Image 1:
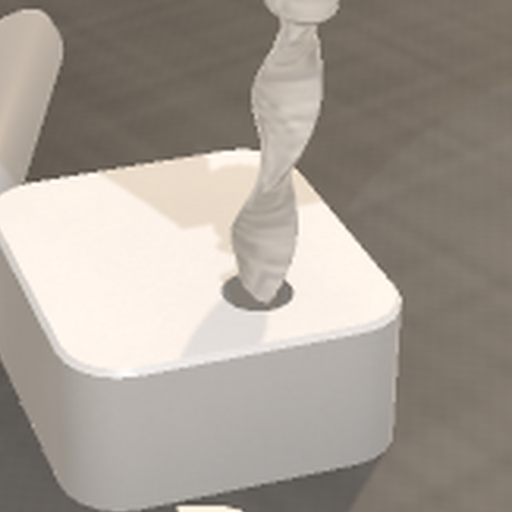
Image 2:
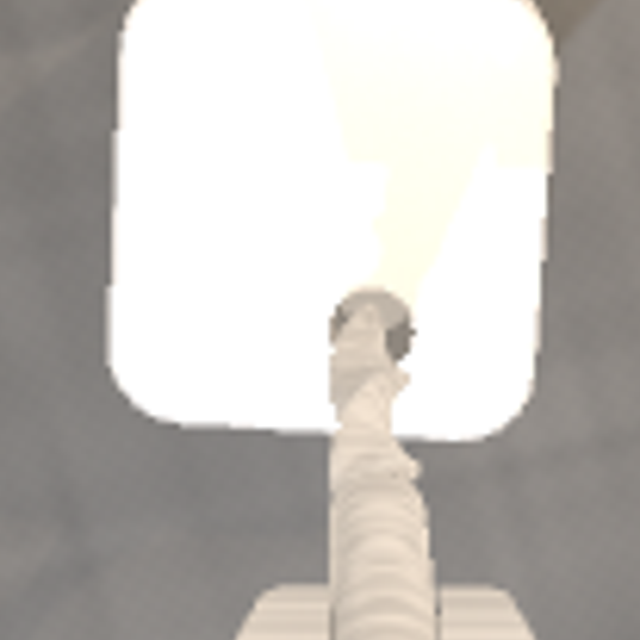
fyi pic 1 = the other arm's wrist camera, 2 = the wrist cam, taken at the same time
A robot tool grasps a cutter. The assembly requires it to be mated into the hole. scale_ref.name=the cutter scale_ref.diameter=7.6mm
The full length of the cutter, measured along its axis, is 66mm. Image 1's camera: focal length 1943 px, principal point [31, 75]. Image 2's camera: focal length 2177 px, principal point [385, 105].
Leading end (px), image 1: [256, 282]
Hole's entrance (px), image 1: [257, 291]
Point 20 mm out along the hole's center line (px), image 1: [261, 139]
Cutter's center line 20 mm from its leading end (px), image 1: [279, 138]
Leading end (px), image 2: [367, 339]
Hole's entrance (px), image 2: [371, 330]
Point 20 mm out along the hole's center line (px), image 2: [364, 388]
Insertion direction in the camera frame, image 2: [0.03, -0.15, 0.99]
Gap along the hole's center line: 2 mm
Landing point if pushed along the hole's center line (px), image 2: [367, 335]
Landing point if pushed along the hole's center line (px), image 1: [255, 294]

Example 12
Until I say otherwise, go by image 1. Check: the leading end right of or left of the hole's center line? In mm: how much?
0 mm

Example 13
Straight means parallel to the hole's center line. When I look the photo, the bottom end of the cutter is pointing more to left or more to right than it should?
left
